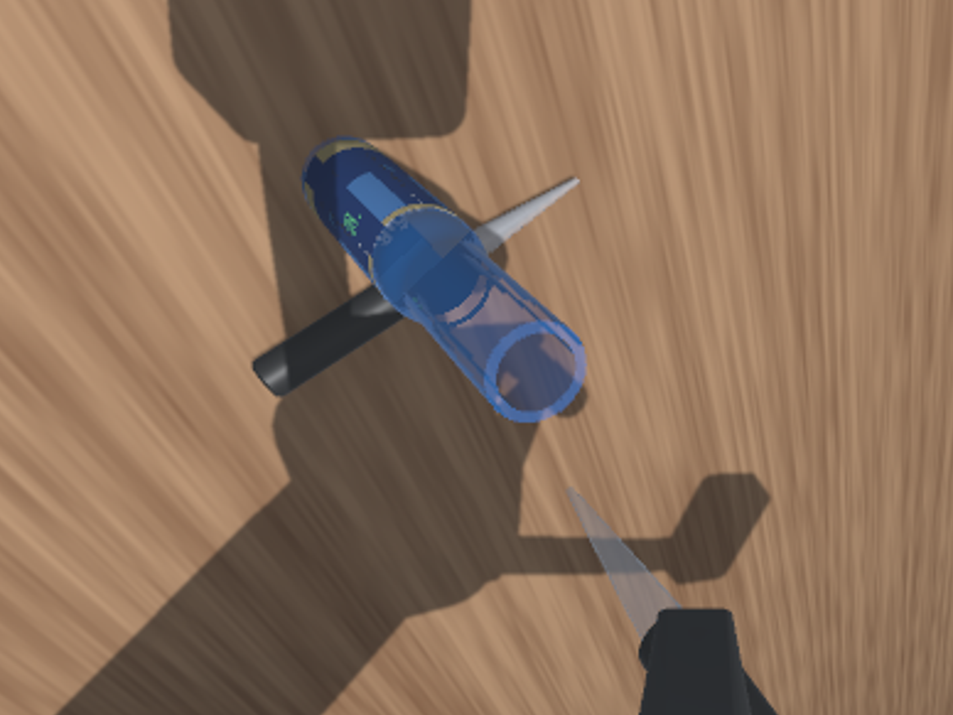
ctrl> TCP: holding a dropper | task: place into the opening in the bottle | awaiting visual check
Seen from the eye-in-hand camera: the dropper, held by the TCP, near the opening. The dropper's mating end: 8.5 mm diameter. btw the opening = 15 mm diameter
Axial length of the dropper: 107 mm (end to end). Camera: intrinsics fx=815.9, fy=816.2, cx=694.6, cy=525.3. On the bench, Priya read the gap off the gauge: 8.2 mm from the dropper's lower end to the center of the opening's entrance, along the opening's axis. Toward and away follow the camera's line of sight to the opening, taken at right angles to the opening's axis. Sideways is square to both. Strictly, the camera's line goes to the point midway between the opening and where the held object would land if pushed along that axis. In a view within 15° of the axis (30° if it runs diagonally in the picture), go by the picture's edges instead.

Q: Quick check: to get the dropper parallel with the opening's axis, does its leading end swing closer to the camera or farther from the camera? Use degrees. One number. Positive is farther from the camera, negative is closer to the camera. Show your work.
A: If it were straight, the dropper would be seen about 43° from end-on
It's seen about 41° from end-on
Its tail end leans 43 - 41 = 2° closer to the camera, so its leading end points farther from the camera
Answer: -2
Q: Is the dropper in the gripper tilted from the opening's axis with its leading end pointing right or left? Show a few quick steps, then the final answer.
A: Leading end at [569, 490]
30 mm back along its center line: [640, 592]
If it were straight, that would be at [653, 587]
The difference has a component of 13.2 px left
At about 6.24 px/mm, that's 13.2 / 6.24 = 2.1 mm
Its tail end leans asin(2.1 / 30) = 4° that way, so its leading end points right
Answer: right
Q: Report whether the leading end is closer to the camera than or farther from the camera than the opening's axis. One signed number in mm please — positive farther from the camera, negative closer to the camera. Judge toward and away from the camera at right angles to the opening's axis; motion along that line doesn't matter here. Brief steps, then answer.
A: Leading end at [569, 490], opening at [537, 373]
Gap along the axis ≈ 8.2 mm
Pushed straight in, it lands at [550, 468]
Its miss has a component of 79.2 px farther from the camera
Scale that way ≈ 4.38 px/mm
Offset = 79.2 / 4.38 = 18.1 mm
Answer: 18.1
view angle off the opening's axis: 36 deg
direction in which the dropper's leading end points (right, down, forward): [-0.48, -0.57, 0.67]
